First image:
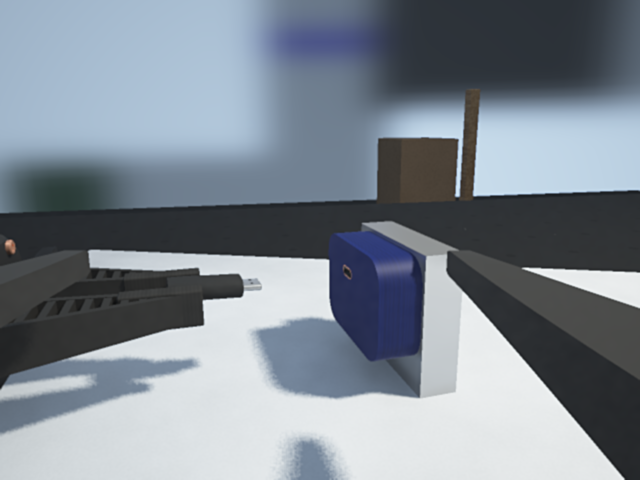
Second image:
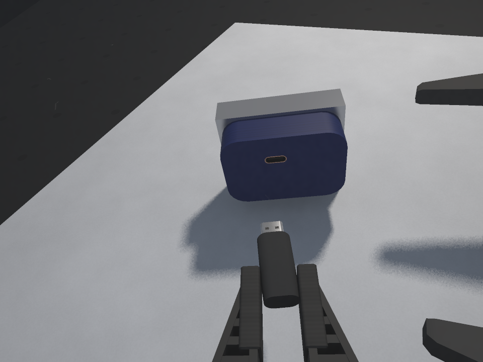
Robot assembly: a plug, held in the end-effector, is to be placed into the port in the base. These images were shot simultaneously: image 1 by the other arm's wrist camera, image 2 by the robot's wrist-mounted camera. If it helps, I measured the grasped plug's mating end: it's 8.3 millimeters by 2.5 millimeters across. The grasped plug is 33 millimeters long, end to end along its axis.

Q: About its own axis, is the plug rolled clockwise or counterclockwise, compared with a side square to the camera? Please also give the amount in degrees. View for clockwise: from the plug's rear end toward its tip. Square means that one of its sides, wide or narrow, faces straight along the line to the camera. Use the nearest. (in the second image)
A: 2.5° clockwise
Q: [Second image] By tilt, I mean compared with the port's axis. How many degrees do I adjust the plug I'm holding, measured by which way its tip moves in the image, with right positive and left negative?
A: 3.9°
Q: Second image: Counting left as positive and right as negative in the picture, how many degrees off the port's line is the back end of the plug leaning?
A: -3.9°
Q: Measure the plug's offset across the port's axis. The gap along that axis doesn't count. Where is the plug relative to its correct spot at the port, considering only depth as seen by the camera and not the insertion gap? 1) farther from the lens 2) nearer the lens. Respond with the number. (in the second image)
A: 1
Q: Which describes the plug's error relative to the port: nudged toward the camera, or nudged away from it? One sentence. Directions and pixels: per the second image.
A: It's nudged away from the camera.
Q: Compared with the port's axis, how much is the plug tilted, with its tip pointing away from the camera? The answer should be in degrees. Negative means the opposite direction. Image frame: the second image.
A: +3.7
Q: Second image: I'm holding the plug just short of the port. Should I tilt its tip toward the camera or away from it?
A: Toward the camera.
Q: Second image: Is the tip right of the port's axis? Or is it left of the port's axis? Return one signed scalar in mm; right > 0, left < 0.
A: -3.2
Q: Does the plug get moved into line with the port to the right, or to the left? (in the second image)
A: right
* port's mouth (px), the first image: (347, 272)
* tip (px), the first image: (259, 284)
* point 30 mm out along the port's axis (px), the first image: (270, 279)
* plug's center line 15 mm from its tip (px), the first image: (218, 286)
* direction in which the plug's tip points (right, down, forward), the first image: [0.94, -0.03, 0.35]
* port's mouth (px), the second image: (275, 159)
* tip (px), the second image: (271, 223)
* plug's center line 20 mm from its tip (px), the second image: (277, 267)
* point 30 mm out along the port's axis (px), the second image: (279, 211)
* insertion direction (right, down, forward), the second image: [0.02, -0.70, 0.71]
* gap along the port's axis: 33.4 mm
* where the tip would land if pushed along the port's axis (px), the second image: (268, 164)
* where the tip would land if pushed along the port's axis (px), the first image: (344, 275)
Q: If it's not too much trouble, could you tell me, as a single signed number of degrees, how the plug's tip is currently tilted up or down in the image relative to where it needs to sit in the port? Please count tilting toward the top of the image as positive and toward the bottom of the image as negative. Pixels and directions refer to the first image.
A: -2.1°
